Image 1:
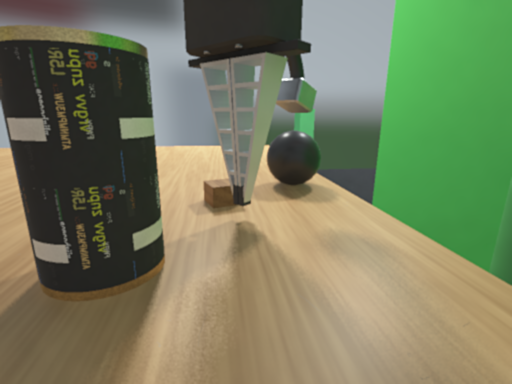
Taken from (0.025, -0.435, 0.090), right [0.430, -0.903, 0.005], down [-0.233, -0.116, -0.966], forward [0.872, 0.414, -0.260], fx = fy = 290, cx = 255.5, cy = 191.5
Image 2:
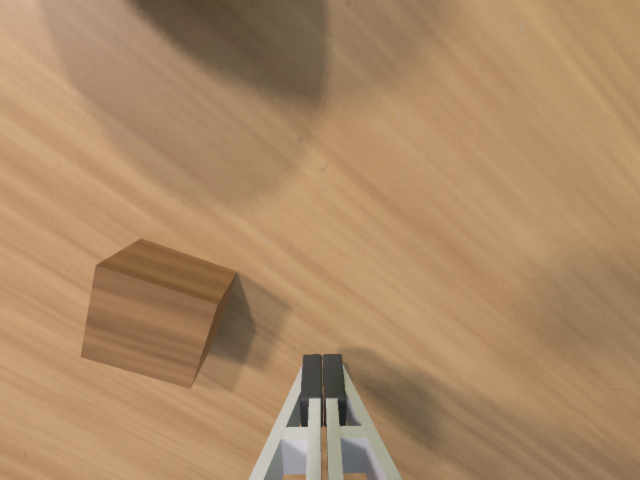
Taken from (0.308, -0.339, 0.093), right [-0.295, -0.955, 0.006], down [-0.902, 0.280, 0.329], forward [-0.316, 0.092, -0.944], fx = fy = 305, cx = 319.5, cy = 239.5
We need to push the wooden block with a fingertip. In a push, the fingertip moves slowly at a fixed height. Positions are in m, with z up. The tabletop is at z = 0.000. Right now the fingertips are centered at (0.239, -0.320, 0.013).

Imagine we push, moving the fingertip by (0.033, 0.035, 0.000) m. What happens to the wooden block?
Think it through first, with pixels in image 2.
The push goes from (322, 366) to (178, 309).
In image 2, it goes mostly left.
The center of mass is at (164, 310). Projected to the push's height, it's at (160, 315).
The push's line passes above the center of mass.
Pushing left, above the center of mass, turns it counterclockwise.
Answer: It slides, and turns counterclockwise by about 25° (seen from above).

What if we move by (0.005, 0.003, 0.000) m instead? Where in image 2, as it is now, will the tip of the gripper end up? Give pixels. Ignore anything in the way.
(310, 356)
